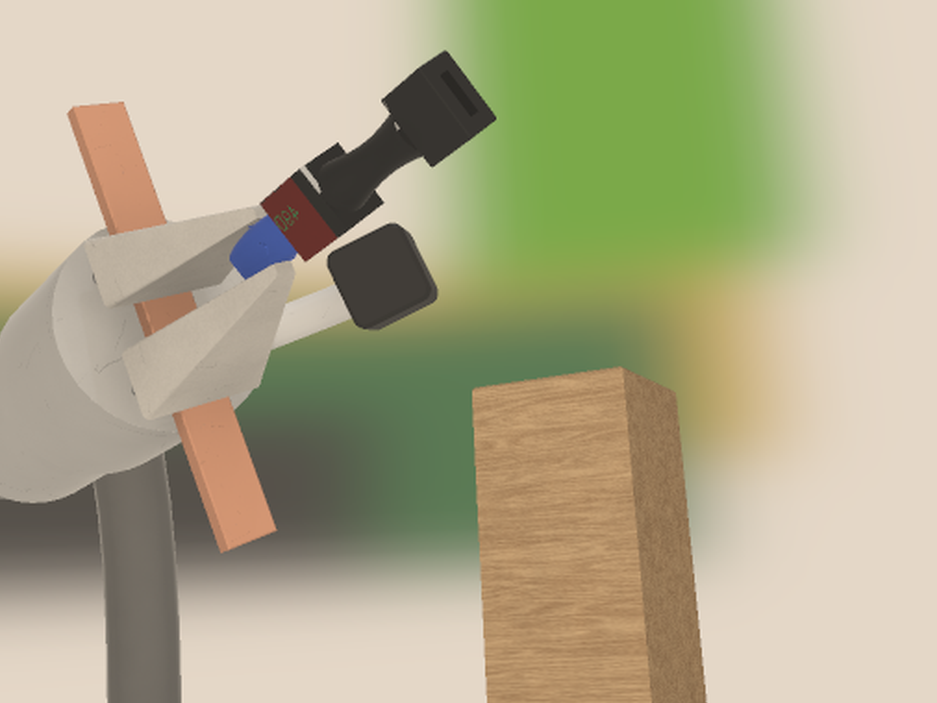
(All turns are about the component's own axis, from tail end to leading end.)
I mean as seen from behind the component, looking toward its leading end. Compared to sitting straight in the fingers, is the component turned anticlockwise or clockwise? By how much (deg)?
20.8° clockwise

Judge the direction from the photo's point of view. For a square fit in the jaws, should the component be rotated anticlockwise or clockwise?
clockwise
